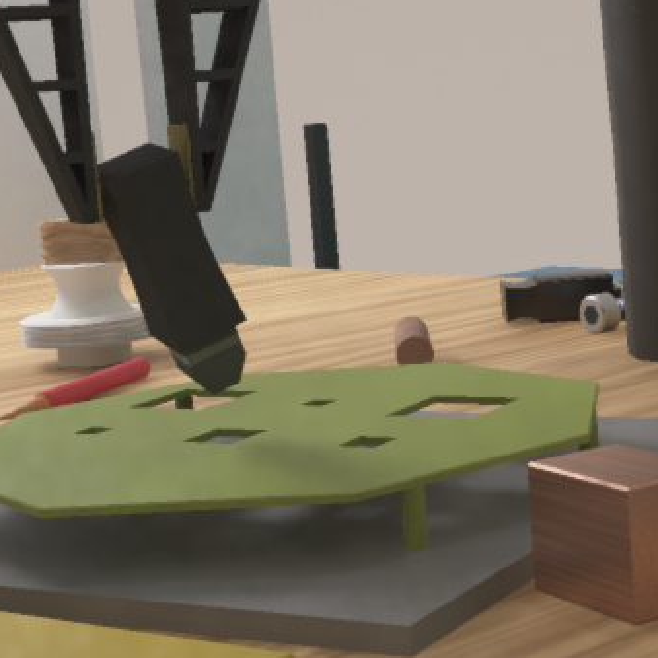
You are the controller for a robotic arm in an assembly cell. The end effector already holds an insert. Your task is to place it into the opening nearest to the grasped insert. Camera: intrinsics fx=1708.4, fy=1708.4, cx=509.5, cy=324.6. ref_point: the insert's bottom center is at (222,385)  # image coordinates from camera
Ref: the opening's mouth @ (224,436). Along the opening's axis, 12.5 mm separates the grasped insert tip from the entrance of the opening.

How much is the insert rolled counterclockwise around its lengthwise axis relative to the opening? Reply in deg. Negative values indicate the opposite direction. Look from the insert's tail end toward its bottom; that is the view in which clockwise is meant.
-36
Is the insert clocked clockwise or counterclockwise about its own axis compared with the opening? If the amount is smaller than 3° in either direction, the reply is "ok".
Clockwise
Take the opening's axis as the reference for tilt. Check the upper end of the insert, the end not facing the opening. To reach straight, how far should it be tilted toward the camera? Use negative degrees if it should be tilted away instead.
-11°
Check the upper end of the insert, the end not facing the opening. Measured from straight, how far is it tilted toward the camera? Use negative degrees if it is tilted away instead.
11°
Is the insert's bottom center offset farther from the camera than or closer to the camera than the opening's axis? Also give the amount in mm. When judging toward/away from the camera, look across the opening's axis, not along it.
Can't tell exactly from this view: somewhere between 4.0 mm closer and 7.0 mm farther. A closer look or another angle would help.
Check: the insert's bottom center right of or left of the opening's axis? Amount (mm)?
0.7 mm right
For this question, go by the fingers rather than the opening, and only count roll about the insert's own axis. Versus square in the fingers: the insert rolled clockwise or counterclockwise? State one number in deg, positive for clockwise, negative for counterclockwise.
-1
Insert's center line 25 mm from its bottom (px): (183,293)
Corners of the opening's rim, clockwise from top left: (180,441), (218,428), (267,430), (230,443)
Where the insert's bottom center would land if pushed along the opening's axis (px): (227,436)
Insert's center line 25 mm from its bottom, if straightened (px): (212,282)
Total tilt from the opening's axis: 19°
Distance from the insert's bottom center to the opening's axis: 1.0 mm
